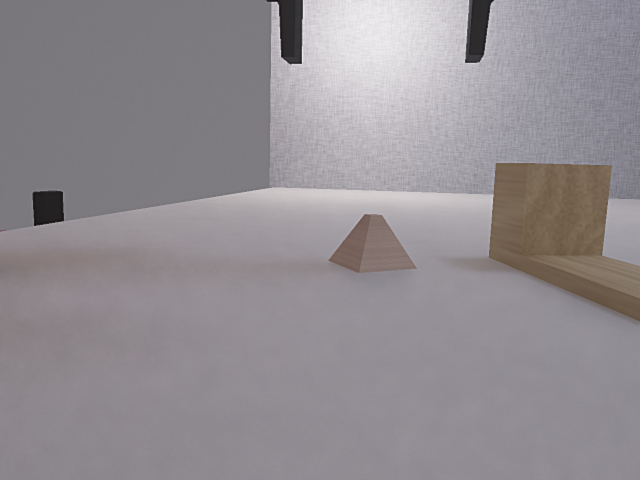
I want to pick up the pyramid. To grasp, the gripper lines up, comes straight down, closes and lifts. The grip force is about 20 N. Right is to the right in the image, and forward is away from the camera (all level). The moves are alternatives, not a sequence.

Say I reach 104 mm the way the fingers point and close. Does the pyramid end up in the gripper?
No.

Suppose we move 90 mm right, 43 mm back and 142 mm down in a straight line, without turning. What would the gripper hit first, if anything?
The stepped block

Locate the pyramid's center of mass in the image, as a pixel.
[371, 249]

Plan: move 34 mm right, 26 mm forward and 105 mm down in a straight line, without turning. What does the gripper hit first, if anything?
The stepped block
